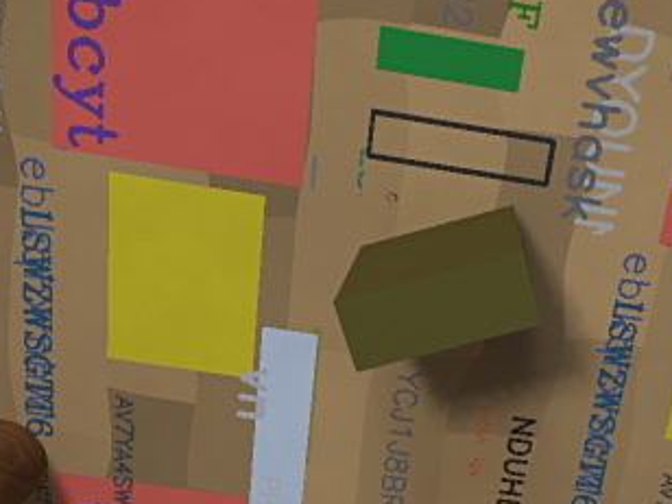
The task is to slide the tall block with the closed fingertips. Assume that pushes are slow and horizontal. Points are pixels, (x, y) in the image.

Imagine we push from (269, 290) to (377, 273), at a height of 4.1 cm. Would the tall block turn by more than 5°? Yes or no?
Yes
